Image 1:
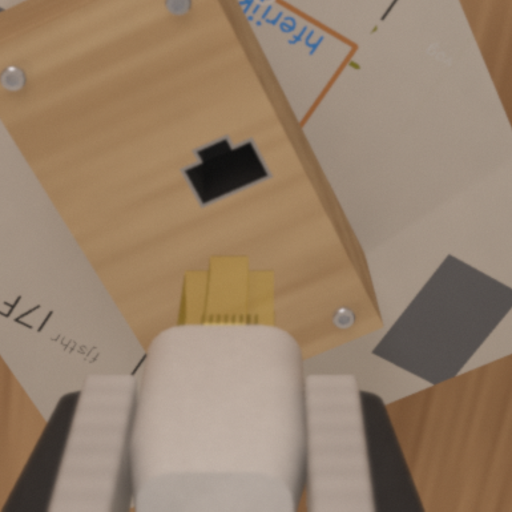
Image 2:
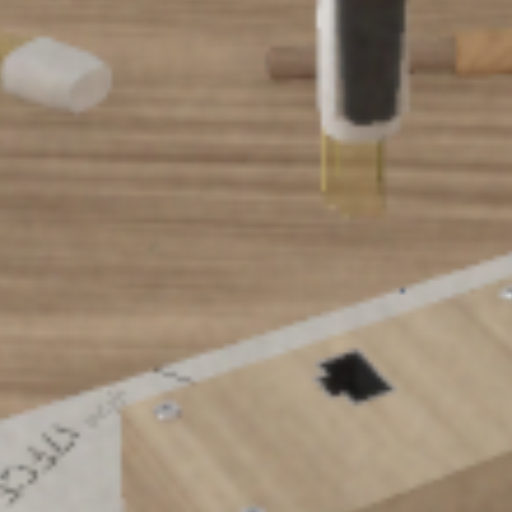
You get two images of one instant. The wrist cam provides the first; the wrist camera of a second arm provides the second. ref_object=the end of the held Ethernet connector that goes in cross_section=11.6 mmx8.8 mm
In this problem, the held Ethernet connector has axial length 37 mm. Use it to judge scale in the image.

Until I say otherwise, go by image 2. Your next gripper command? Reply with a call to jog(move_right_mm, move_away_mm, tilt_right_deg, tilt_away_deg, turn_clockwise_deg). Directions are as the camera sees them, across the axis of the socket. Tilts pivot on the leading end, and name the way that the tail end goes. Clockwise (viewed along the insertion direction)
jog(0.1, -0.1, 1, 3, -25)
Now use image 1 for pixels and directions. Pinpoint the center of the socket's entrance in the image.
(226, 173)
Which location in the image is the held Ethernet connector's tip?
(229, 291)
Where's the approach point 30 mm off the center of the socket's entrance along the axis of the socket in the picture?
(228, 278)
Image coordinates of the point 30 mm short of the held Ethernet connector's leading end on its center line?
(218, 459)
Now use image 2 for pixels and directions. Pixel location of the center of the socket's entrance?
(355, 377)
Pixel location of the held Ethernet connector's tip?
(358, 196)
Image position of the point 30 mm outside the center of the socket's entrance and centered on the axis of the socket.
(359, 213)
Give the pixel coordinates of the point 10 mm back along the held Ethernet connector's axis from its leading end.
(358, 140)
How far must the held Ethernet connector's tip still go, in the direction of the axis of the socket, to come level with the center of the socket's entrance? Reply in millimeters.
33 mm
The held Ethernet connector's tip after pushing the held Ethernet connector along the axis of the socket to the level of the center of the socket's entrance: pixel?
(355, 376)
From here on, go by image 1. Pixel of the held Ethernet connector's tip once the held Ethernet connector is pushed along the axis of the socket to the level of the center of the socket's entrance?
(227, 172)
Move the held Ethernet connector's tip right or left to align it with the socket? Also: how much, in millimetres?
0 mm
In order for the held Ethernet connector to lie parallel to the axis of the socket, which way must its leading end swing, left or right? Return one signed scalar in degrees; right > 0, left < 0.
-3
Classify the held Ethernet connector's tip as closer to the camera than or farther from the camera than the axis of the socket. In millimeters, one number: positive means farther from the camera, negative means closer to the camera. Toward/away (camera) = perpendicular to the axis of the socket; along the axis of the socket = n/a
0
